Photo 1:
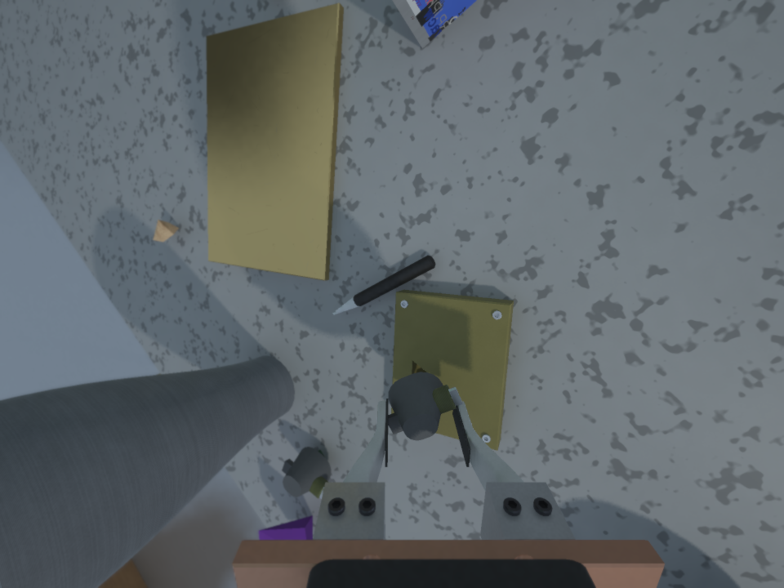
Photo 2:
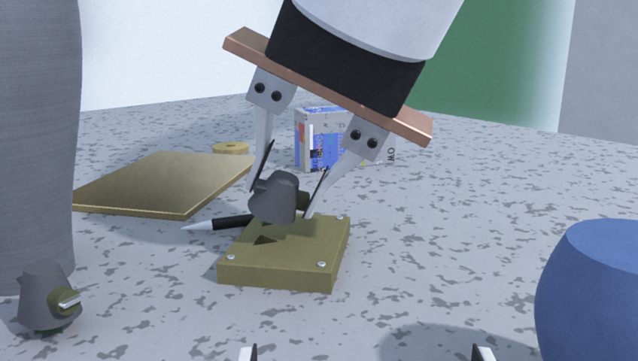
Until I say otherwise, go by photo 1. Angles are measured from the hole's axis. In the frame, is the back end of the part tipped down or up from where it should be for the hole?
down

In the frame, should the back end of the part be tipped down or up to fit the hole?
up

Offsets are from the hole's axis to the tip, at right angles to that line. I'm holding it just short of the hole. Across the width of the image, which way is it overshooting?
To the right.

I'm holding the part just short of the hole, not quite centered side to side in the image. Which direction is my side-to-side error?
Rightward.

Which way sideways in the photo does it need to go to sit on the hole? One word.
left

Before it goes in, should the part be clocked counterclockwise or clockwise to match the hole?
clockwise

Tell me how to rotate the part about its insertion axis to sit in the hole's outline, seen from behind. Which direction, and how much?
Clockwise, 24 degrees

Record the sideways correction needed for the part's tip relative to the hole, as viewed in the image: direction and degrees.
Right, 25°
